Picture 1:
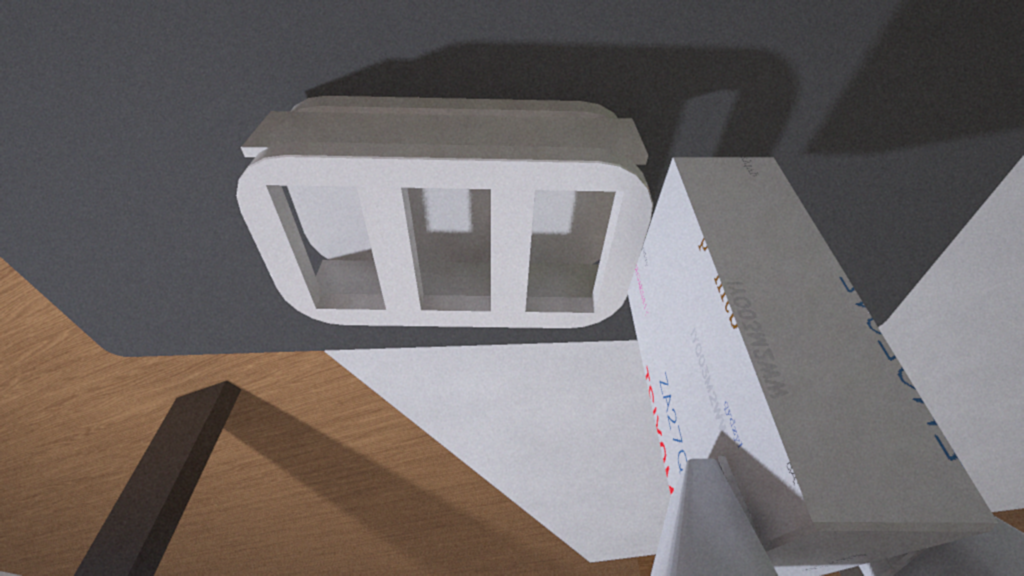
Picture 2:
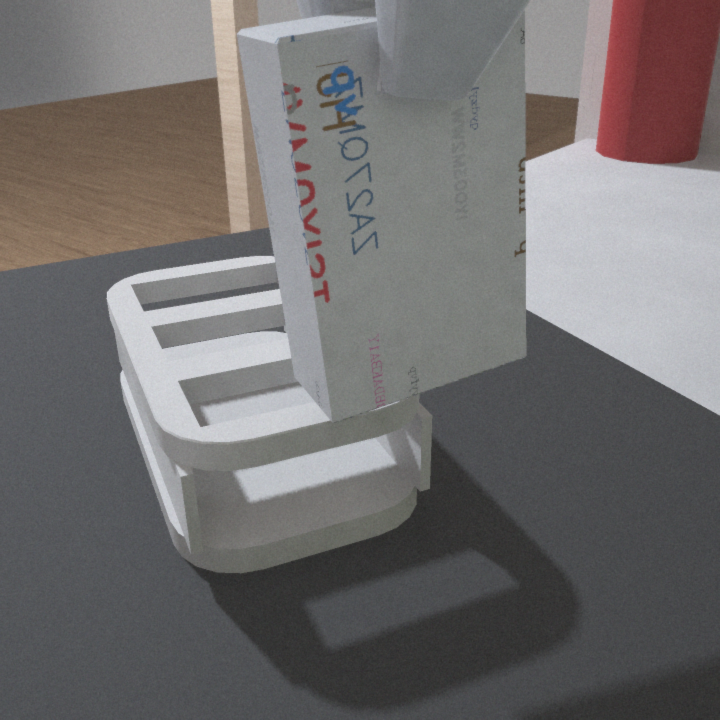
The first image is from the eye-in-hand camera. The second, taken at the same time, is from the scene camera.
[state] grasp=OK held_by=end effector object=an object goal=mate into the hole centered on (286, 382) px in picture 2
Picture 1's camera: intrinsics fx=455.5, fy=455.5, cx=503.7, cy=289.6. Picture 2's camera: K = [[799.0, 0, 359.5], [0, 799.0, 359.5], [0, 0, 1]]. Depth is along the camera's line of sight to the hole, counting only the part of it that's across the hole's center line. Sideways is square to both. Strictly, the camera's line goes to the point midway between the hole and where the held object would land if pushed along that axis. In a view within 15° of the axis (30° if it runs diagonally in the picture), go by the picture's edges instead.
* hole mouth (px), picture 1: (568, 259)
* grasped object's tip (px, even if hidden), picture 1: (688, 232)
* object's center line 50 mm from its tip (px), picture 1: (750, 406)
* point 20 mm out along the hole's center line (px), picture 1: (575, 304)
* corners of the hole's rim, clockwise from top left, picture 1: (534, 189), (624, 191), (594, 313), (525, 312)
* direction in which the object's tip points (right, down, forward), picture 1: [0.00, -0.78, 0.63]
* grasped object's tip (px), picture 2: (409, 369)
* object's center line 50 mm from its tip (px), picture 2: (391, 157)
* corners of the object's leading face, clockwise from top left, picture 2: (299, 380), (472, 325), (521, 358), (335, 422)
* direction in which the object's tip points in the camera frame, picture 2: [0.10, 0.87, 0.49]
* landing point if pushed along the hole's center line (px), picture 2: (408, 416)
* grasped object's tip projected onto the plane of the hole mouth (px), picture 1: (676, 205)

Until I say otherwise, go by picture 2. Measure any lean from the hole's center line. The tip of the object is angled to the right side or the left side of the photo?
It is angled to the right side.

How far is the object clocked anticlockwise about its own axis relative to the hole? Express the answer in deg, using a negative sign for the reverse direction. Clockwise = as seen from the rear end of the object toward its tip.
1

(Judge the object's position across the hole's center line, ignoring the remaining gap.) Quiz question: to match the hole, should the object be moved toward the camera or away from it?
Away from it

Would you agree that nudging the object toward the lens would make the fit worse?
Yes

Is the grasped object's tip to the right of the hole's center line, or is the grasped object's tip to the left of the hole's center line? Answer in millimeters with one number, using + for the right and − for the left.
30.4

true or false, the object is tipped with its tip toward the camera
false

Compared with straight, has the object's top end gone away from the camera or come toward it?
Toward

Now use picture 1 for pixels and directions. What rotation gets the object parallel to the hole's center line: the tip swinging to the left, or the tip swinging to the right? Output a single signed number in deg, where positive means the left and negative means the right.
2
